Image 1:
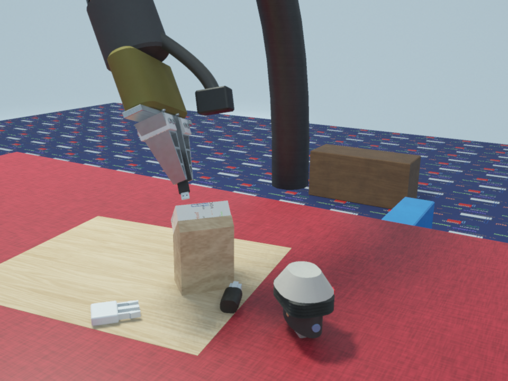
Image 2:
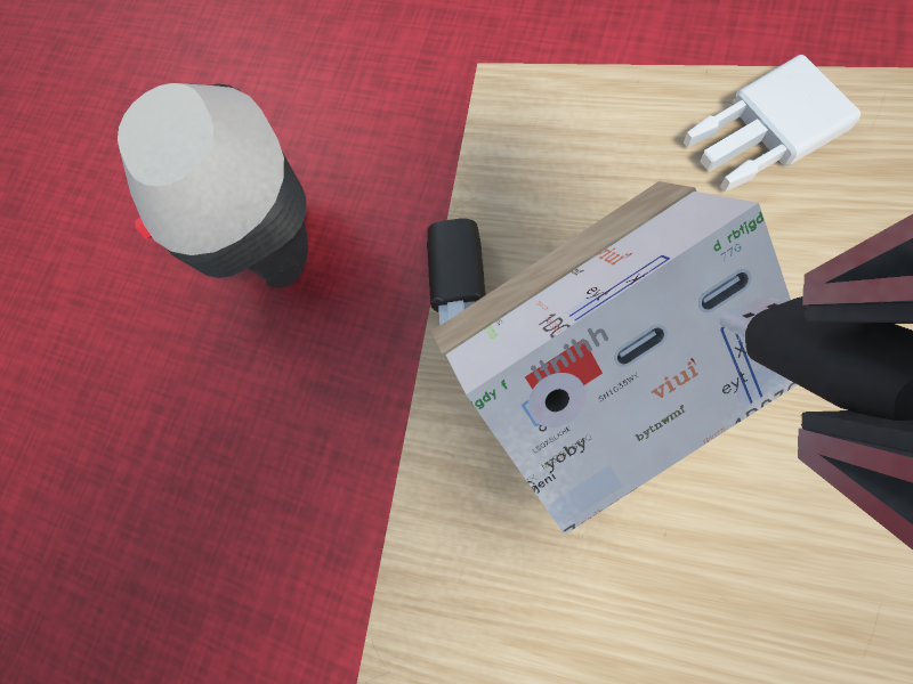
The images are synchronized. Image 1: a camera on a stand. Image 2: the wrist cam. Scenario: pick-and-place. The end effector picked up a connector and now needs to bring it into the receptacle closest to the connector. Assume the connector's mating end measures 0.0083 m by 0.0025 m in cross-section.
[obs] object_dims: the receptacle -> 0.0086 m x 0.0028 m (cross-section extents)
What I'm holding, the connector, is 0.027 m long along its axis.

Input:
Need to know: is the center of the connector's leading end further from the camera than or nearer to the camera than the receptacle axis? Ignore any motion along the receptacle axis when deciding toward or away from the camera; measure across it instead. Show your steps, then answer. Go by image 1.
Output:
Image 1: tip at [185, 199], receptacle at [183, 208]
Image 2: tip at [744, 311], receptacle at [724, 291]
Let g be the gap along the axis, d the offset away from image 1's camera, and s the offset to the right in image 1
s ≈ 3.7 mm
In image 1 it looks 9.4 mm out along the axis: 0.92 g - 0.38 d = 9.4
In image 2 it looks 3.6 mm out along the axis: 0.66 g + 0.49 d - 0.57 s = 3.6
Solving: g = 9.7 mm, d = -1.4 mm
=> Nearer
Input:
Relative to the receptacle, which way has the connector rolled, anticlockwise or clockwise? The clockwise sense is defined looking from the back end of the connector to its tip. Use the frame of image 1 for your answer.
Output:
Clockwise
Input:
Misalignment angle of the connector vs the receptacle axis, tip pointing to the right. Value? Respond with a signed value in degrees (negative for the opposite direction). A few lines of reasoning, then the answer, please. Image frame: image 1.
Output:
Tip at [185, 199]
10 mm back along its center line: [184, 190]
If it were straight, that would be at [184, 190]
The difference has a component of 0.0 px to the right
At about 1.0 px/mm, that's 0.0 / 1.0 = 0.0 mm
Its back end leans asin(0.0 / 10) = 0° that way
=> 0
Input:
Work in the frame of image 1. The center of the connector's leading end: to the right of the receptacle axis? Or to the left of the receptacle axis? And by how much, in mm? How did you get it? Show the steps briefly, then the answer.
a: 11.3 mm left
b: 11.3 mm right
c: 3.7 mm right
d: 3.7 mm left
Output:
Tip at [185, 199], receptacle at [183, 208]
Gap along the axis ≈ 9.7 mm
Pushed straight in, it lands at [187, 207]
Its miss has a component of 3.8 px to the right
Scale that way ≈ 1.02 px/mm
Offset = 3.8 / 1.02 = 3.7 mm
=> c
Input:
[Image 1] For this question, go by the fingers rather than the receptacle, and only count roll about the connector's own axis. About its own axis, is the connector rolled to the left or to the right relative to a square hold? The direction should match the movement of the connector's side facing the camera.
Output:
Right
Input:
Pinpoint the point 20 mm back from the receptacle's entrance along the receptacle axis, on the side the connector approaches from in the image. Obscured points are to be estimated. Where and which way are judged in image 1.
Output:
[180, 190]
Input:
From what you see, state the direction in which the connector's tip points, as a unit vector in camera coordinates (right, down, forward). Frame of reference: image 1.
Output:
[0.22, 0.89, -0.39]
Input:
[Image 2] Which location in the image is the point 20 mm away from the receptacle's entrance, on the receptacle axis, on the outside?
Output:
[828, 334]
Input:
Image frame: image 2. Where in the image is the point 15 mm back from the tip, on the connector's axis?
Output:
[832, 350]
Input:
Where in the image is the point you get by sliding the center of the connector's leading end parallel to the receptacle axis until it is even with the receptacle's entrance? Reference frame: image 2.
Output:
[702, 292]
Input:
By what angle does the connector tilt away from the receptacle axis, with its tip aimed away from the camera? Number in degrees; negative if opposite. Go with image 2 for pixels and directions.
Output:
0
